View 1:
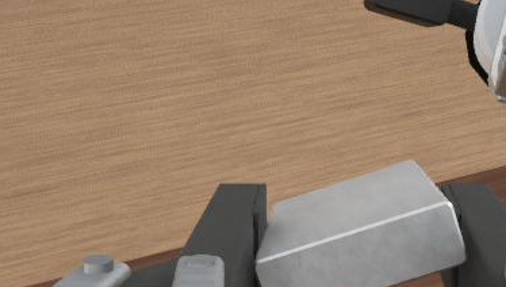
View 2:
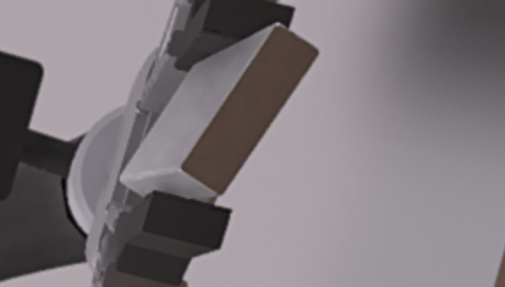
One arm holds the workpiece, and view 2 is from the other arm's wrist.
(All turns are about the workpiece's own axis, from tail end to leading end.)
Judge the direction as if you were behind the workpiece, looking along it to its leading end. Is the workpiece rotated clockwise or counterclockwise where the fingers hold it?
counterclockwise
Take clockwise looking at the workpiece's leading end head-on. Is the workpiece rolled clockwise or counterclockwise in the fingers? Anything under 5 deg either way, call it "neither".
clockwise
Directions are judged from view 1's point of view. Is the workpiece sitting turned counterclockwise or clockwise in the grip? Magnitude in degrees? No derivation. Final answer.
counterclockwise, 18 deg
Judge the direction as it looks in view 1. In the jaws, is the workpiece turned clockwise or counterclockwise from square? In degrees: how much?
counterclockwise, 18 deg
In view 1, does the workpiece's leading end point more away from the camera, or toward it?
away
